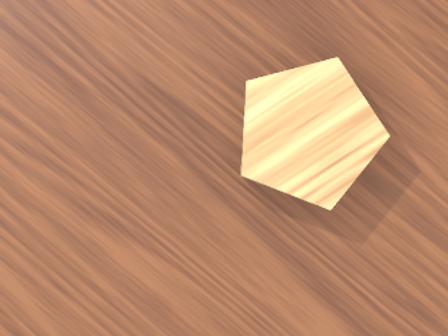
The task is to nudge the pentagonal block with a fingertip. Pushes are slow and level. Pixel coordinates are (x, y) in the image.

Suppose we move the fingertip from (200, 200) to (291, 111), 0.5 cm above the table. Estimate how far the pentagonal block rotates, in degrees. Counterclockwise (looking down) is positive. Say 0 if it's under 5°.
-22
